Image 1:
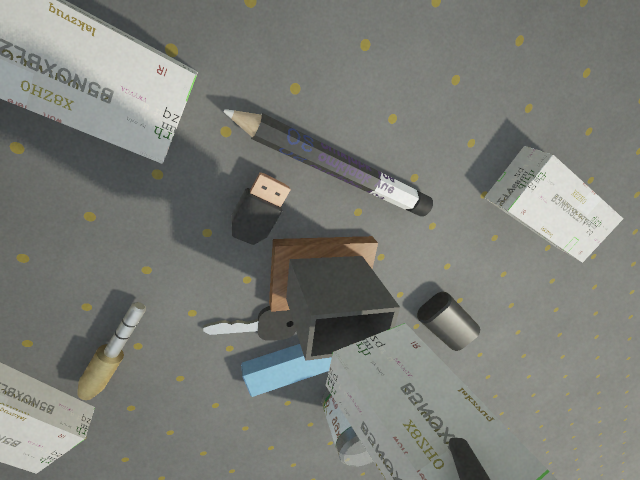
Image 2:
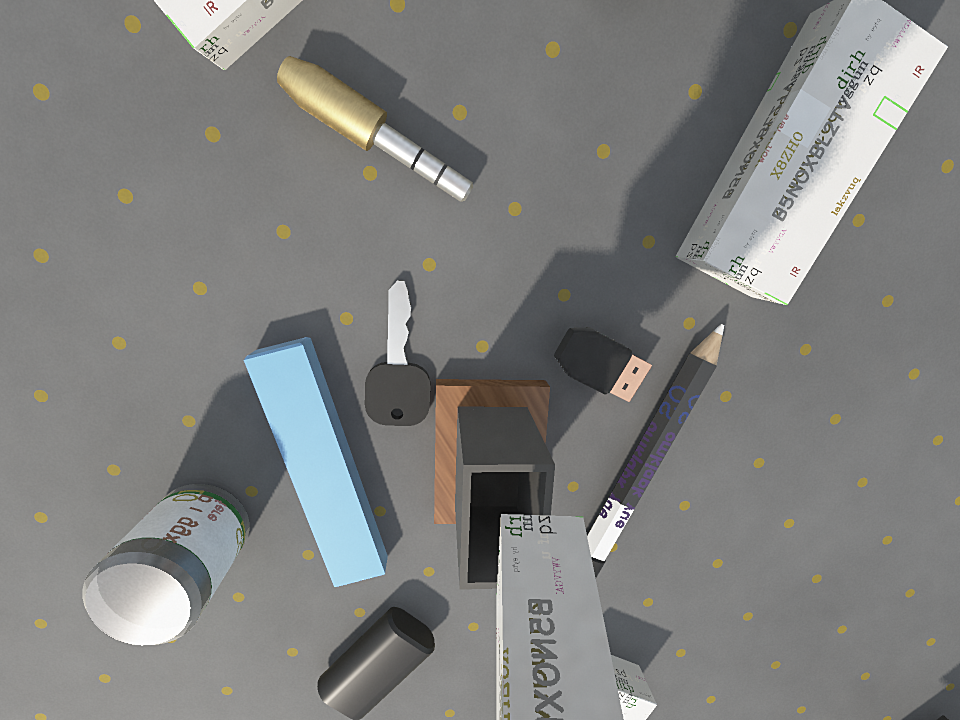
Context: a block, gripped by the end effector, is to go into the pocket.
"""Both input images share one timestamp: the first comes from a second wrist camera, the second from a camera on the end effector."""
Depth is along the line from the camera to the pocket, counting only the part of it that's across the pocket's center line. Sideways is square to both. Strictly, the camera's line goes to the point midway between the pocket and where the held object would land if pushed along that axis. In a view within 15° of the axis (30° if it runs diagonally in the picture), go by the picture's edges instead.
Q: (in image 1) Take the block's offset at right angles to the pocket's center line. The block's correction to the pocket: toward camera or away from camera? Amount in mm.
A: Away from camera, 5 mm.

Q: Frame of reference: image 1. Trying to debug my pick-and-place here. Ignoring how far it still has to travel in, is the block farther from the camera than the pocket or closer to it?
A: Closer

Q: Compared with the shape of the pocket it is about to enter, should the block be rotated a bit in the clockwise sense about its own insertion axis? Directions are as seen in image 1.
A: Yes

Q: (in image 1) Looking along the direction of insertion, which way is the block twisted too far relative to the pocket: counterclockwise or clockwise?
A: counterclockwise

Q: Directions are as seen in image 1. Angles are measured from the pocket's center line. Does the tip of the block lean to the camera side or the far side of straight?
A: It leans to the camera side, by 12°.

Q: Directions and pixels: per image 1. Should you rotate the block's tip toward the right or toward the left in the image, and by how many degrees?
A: Toward the right, 11°
